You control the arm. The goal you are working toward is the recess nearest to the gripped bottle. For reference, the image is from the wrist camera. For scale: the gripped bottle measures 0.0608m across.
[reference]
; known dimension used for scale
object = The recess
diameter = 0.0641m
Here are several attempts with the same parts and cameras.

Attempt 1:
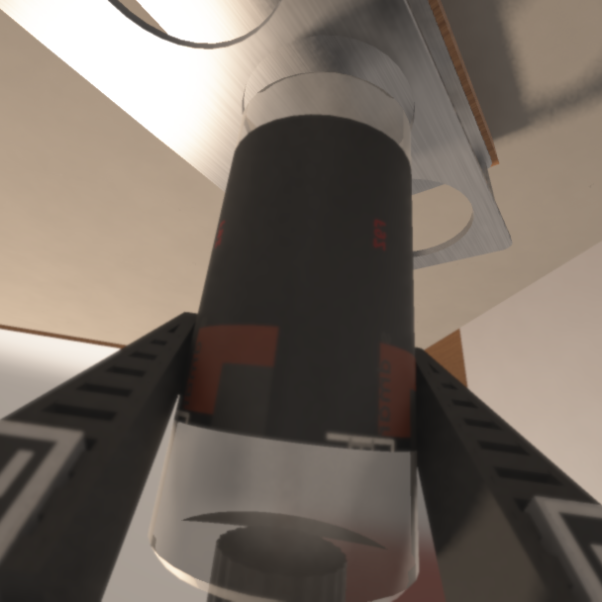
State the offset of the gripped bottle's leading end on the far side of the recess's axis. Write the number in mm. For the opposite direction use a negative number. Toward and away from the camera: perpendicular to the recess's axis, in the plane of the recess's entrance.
1
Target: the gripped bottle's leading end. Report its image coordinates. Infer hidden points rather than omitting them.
[324, 137]
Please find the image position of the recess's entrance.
[325, 122]
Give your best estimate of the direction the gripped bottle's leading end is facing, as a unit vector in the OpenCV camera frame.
[0.11, -0.91, 0.40]

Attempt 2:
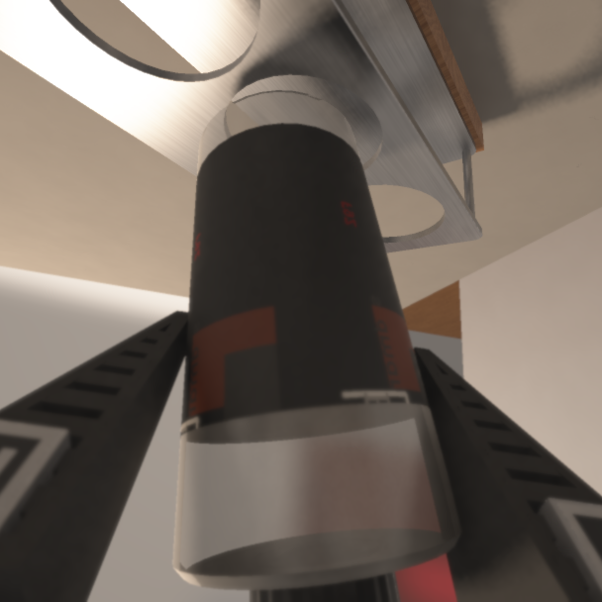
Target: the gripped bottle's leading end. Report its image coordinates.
[278, 156]
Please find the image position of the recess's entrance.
[302, 140]
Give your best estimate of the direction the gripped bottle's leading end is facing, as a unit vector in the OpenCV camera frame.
[-0.10, -0.84, 0.54]

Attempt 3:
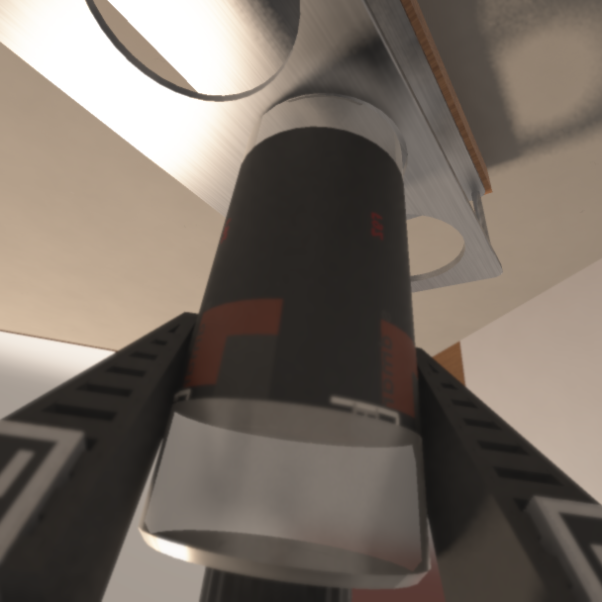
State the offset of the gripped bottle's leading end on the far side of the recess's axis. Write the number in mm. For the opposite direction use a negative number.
-2
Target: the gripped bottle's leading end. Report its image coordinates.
[322, 160]
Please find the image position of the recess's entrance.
[325, 164]
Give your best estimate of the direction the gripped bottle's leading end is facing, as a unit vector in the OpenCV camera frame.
[0.11, -0.82, 0.56]

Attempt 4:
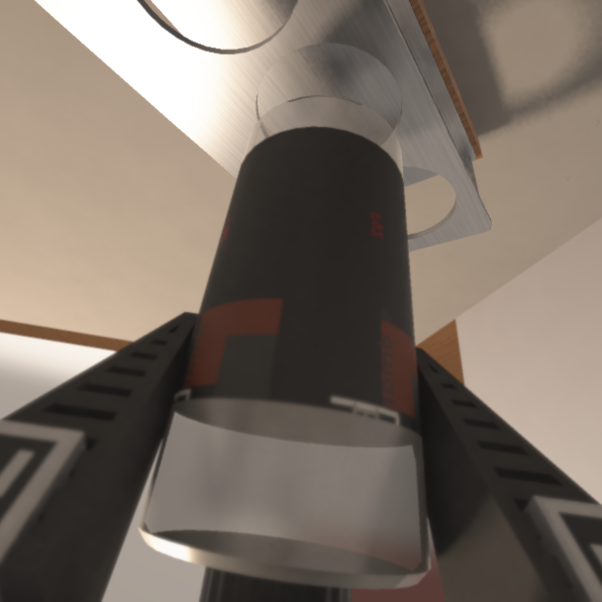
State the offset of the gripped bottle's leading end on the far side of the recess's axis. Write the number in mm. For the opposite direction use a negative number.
0
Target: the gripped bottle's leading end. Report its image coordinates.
[322, 160]
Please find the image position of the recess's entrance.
[327, 116]
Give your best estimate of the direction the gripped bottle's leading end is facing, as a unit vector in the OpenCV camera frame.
[0.11, -0.82, 0.56]

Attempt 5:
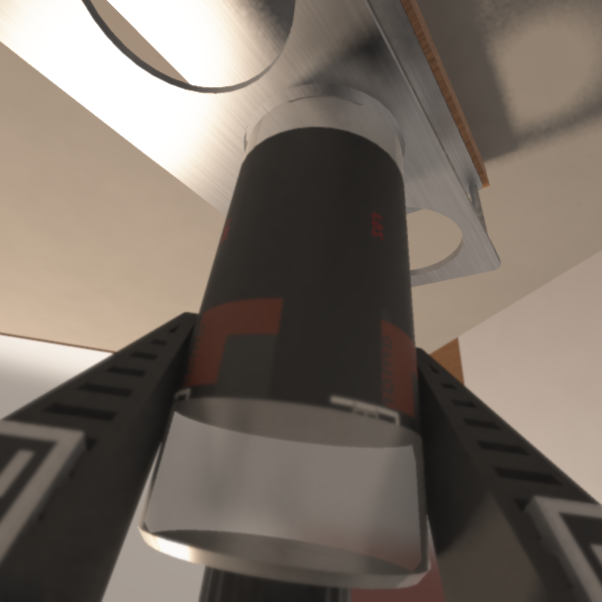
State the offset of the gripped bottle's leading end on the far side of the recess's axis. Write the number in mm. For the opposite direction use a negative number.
0
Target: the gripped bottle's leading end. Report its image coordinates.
[322, 161]
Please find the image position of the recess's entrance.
[322, 157]
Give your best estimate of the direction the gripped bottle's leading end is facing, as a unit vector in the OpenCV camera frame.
[0.12, -0.82, 0.56]

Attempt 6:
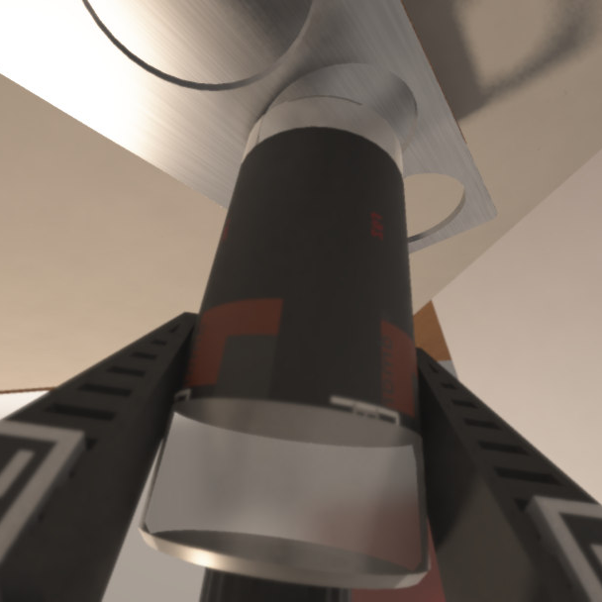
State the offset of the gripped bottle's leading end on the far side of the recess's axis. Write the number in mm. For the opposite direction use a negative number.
1
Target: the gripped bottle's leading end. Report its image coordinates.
[322, 160]
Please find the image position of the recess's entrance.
[338, 138]
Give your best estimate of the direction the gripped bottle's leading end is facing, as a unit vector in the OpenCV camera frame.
[0.11, -0.82, 0.56]

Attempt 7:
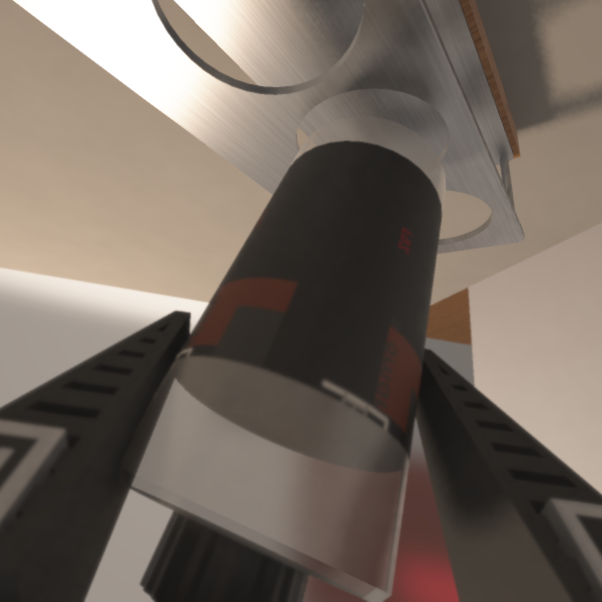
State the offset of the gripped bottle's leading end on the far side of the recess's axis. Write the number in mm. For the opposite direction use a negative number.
0
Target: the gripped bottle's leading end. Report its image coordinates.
[366, 182]
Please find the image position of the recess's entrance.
[368, 148]
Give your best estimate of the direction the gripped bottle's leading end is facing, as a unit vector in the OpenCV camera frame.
[0.34, -0.72, 0.61]

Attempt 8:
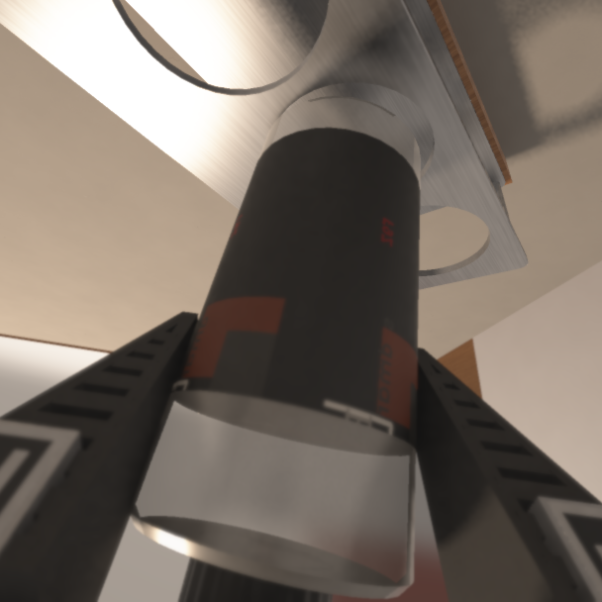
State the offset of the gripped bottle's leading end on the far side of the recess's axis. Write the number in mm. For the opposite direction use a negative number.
0
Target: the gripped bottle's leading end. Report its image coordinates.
[340, 162]
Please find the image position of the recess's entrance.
[349, 157]
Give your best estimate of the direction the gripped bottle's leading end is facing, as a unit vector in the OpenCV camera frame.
[0.20, -0.81, 0.54]
